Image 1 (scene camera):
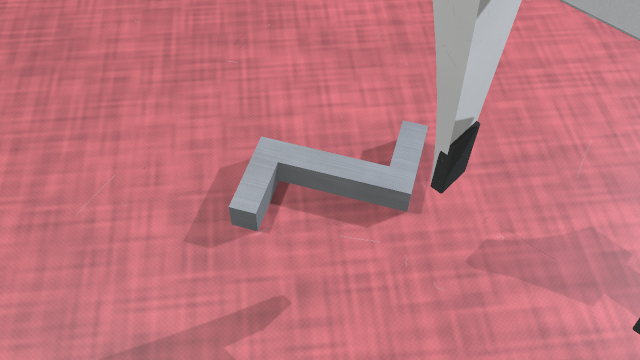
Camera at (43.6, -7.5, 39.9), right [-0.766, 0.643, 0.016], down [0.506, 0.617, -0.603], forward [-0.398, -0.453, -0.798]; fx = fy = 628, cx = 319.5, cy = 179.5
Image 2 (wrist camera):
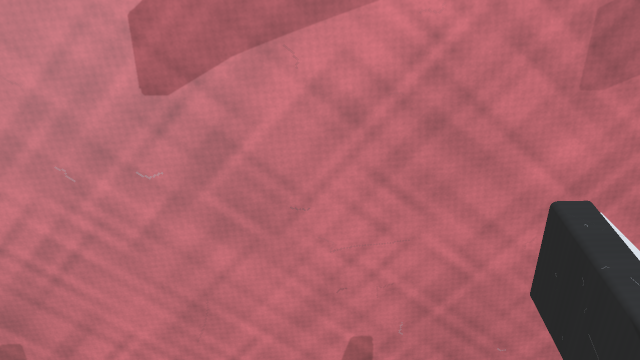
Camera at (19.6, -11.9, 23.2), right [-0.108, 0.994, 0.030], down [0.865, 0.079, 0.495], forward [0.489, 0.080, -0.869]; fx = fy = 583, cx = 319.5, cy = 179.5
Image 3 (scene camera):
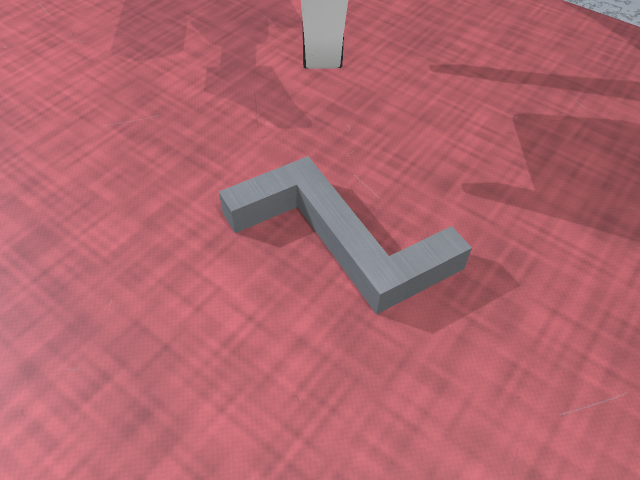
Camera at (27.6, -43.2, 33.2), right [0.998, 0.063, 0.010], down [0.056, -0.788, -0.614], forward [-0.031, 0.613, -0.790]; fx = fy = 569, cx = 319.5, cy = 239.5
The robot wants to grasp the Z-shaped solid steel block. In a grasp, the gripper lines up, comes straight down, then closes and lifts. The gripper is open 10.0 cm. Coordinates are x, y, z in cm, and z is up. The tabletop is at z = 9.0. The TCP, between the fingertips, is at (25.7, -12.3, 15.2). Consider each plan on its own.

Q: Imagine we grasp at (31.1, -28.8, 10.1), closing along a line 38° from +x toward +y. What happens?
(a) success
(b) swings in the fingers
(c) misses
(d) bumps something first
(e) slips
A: e

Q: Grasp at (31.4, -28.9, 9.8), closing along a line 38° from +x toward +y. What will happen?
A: It slips out as the fingers close.

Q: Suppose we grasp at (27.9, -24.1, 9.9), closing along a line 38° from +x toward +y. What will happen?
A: It's held firmly, and lifts cleanly.

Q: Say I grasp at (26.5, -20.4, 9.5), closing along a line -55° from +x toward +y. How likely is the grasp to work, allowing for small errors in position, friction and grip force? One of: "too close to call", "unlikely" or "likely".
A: unlikely

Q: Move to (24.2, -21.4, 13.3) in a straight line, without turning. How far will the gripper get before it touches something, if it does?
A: All the way

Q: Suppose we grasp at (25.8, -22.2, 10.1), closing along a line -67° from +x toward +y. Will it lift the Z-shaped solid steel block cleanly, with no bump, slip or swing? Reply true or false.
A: false

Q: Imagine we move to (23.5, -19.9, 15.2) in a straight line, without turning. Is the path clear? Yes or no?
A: Yes

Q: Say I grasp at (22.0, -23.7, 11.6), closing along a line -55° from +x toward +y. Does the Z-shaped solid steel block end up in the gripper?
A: No

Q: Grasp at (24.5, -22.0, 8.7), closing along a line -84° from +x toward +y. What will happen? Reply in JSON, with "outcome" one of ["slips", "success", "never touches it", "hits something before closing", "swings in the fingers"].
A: {"outcome": "hits something before closing"}
